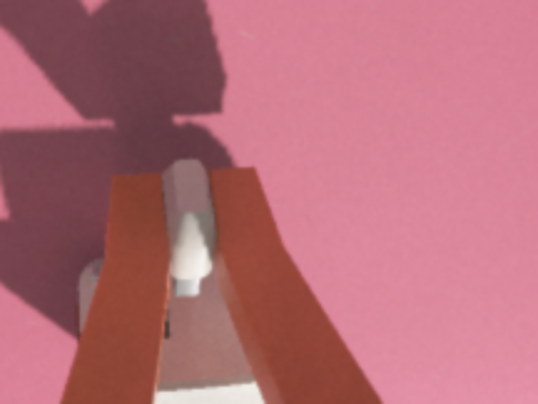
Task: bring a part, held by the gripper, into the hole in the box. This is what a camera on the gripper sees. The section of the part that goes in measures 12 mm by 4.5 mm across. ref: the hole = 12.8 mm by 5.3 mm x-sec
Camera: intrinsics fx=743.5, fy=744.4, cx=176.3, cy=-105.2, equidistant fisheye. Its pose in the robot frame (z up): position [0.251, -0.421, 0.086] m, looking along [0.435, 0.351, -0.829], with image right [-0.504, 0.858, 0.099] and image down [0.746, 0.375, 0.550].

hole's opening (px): [155, 312]
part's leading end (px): [183, 269]
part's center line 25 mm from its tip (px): [188, 200]
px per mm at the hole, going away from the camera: 4.2
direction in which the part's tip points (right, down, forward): [-0.03, 0.83, 0.55]
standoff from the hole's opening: 16.0 mm
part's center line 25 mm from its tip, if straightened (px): [188, 200]
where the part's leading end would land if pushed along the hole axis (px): [180, 303]
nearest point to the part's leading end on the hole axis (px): [155, 279]

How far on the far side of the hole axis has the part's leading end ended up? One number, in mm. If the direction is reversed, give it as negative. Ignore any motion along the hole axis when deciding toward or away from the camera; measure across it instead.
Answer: 2.5

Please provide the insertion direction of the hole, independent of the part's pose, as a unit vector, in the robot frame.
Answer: [0.88, 0.48, 0.00]

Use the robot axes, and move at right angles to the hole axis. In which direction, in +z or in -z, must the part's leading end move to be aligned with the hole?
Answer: +z

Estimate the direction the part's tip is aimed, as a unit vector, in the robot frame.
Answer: [0.88, 0.48, 0.00]

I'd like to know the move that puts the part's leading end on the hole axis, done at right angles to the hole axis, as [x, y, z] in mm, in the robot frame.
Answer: [2.6, -4.8, 1.8]

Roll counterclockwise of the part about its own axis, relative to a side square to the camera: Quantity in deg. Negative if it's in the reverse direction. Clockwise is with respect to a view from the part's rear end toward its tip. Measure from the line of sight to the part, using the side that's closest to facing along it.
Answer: 10
